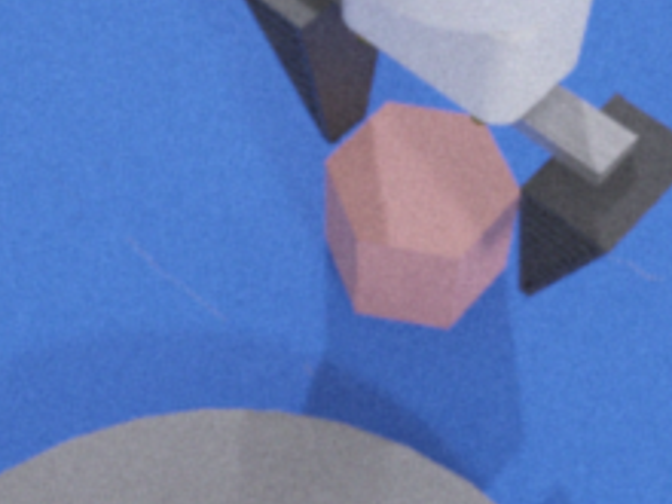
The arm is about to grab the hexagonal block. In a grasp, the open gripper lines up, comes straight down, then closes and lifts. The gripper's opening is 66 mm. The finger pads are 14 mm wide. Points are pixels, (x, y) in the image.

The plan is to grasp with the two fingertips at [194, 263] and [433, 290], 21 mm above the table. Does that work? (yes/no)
no
